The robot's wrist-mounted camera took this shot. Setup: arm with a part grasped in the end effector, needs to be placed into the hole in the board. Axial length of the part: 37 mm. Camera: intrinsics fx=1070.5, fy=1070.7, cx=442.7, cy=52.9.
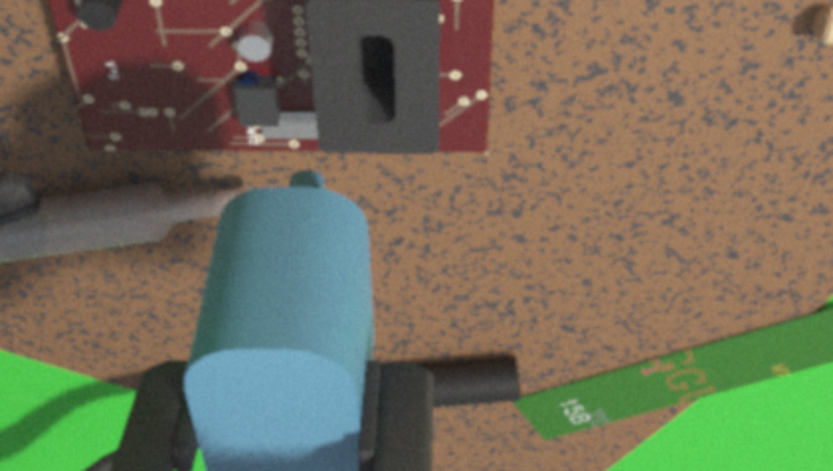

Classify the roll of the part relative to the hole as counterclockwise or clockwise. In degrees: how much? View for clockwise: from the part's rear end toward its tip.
0 degrees
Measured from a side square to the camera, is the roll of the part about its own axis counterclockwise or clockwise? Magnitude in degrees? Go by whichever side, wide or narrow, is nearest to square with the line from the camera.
counterclockwise, 9 degrees
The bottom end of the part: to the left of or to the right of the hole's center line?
left
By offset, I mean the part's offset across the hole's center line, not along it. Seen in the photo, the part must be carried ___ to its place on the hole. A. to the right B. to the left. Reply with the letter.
A
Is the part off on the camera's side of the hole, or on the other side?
the other side
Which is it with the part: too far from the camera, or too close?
Too far from the camera, 8.5 mm.
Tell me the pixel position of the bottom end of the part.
(310, 209)
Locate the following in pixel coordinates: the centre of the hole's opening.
(375, 81)
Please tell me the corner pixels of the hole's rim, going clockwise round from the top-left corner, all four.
(353, 35), (394, 36), (396, 123), (359, 123)
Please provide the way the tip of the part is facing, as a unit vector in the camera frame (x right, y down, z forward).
[0.00, -0.63, 0.77]
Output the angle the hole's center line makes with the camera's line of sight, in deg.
41 degrees
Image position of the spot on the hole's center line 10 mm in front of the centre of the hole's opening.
(372, 126)
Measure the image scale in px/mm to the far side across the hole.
4.9
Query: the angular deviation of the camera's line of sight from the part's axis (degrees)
48 degrees
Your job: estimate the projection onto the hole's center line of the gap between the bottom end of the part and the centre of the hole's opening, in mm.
19.6 mm
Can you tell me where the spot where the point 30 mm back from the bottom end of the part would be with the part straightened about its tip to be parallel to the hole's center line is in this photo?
(286, 392)
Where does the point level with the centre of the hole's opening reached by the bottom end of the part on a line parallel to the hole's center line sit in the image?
(322, 116)
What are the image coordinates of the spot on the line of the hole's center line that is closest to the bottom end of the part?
(368, 173)
